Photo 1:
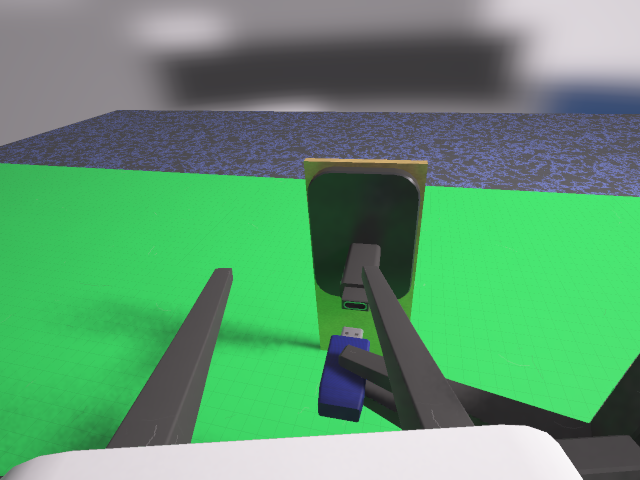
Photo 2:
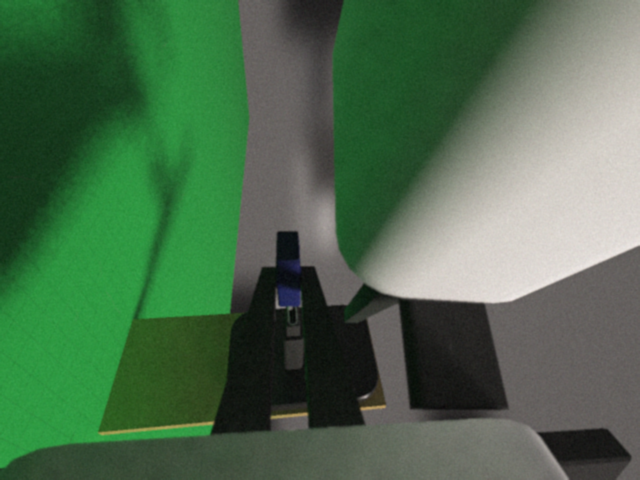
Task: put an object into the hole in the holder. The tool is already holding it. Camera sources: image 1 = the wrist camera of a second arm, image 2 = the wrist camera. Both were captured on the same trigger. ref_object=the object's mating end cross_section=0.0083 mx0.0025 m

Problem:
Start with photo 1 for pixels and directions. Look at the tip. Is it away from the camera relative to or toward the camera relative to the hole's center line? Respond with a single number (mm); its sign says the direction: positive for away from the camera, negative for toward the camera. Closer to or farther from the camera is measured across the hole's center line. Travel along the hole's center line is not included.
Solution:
1

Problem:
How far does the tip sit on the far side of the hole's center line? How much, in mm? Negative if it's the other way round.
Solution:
1
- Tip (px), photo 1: (352, 329)
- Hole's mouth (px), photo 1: (355, 305)
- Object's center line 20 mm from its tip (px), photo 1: (345, 374)
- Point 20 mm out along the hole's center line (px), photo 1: (348, 344)
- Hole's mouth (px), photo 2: (292, 314)
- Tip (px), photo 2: (289, 301)
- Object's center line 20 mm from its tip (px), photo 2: (288, 270)
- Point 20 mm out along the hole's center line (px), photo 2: (292, 287)
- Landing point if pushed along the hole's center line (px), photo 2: (289, 316)
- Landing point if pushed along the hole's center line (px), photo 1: (356, 308)

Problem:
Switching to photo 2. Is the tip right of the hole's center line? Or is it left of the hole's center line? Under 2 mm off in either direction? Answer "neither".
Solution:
neither

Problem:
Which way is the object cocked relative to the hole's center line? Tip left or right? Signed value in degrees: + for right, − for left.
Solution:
0.7
